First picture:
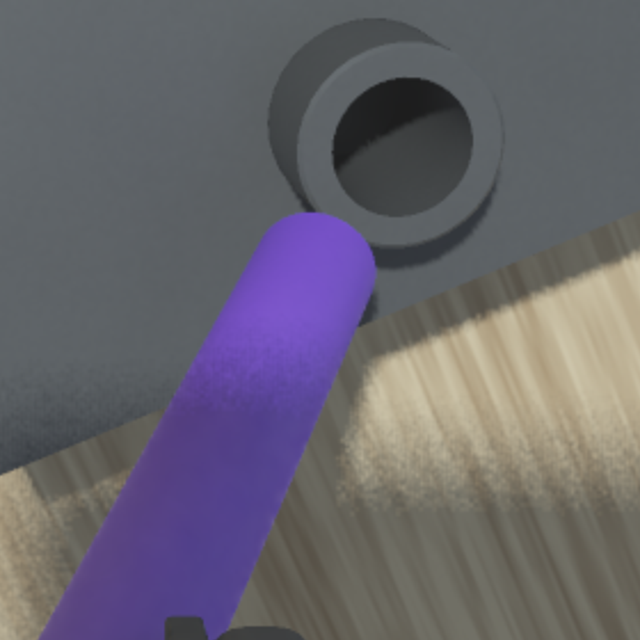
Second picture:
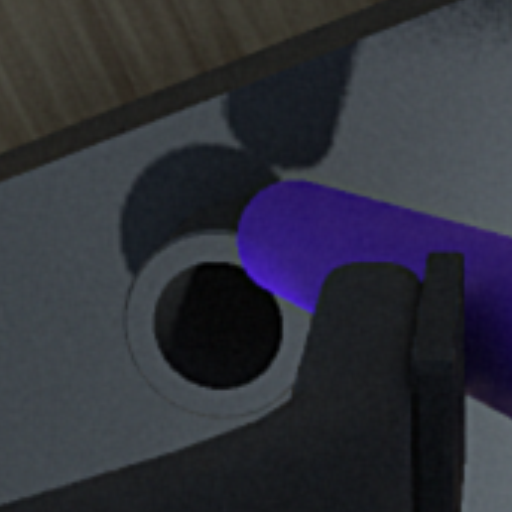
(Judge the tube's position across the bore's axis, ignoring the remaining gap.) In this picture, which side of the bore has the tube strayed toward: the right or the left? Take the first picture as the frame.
It has strayed toward the left.
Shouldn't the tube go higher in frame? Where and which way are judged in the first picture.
Yes
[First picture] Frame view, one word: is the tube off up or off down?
down
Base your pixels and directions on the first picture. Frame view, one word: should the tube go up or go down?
up
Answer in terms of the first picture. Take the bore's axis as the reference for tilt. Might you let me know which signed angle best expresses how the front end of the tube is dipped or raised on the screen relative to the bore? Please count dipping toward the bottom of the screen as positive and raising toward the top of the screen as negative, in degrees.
-10°
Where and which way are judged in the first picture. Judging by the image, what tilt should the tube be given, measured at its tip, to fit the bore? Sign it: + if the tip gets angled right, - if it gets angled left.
-25°
